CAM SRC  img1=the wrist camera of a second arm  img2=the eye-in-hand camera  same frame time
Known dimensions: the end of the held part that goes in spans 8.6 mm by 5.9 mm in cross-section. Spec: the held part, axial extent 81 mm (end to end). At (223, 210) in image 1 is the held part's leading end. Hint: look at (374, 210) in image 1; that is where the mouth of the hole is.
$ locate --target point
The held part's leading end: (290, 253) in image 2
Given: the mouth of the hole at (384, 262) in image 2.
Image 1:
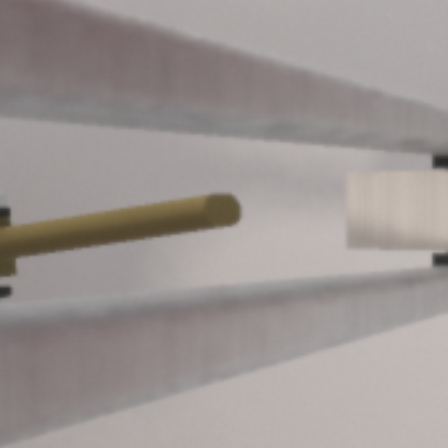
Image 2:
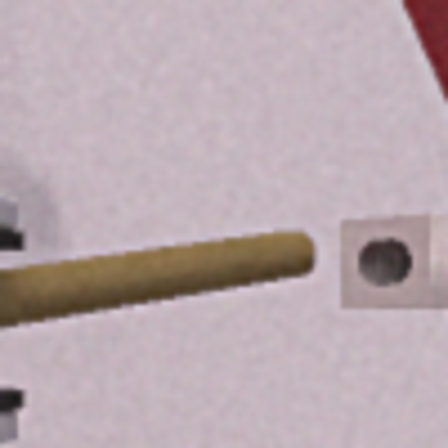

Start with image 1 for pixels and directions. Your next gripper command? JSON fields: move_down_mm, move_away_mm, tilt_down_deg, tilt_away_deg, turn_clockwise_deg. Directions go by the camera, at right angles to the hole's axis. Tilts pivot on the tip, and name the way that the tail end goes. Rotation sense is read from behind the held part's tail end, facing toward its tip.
{"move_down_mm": 0.1, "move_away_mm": 4.6, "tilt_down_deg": -7, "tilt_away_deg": -1, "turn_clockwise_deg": -1}
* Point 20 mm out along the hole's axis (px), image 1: (277, 210)
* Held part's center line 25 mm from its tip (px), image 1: (113, 227)
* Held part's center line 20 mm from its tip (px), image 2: (183, 270)
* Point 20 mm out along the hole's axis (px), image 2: (298, 258)
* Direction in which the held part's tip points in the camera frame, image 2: [0.64, -0.13, 0.76]
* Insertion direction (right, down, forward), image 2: [0.63, 0.00, 0.78]
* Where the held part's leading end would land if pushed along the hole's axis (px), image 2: (411, 259)
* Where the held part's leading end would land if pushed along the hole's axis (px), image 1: (358, 209)
